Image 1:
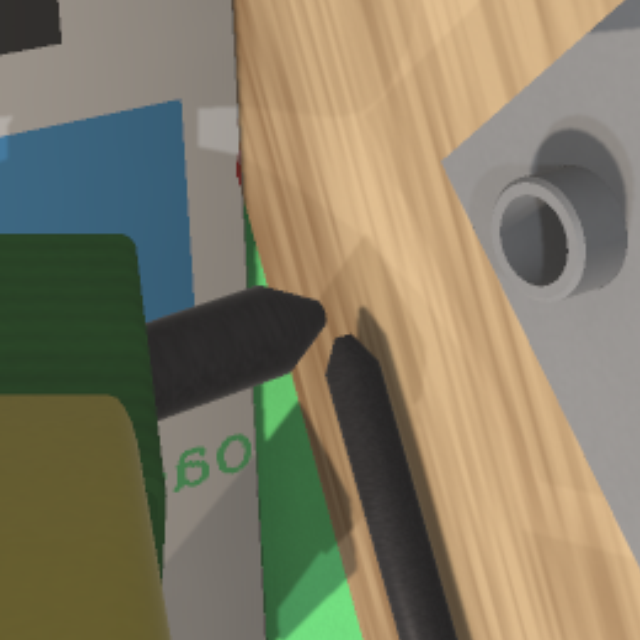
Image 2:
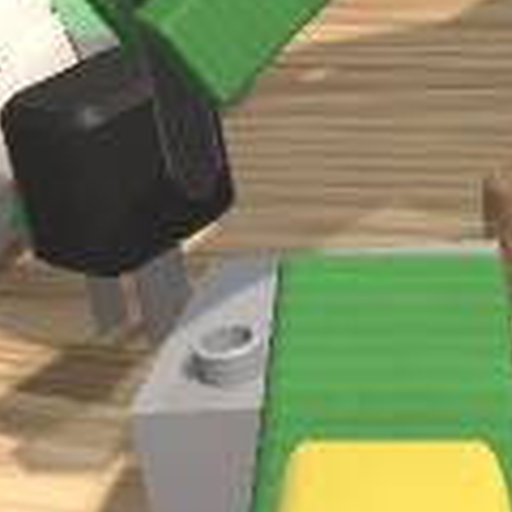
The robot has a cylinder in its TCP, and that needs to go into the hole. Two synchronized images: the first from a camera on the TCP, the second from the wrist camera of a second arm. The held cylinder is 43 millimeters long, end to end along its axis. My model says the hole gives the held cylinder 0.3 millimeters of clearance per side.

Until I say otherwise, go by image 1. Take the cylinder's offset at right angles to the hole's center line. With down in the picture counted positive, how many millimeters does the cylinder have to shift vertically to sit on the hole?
-0.8 mm
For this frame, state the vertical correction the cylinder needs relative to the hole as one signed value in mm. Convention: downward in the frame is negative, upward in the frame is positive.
+0.8 mm
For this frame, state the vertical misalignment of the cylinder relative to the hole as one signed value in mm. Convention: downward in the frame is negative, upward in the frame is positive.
-0.8 mm
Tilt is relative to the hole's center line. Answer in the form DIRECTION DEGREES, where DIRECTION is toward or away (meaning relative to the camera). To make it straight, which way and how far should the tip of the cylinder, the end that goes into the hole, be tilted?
away 5
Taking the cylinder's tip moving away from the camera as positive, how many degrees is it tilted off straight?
-5°
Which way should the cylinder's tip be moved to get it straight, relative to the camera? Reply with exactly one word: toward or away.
away
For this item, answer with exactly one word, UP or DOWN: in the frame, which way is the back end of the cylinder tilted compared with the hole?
DOWN
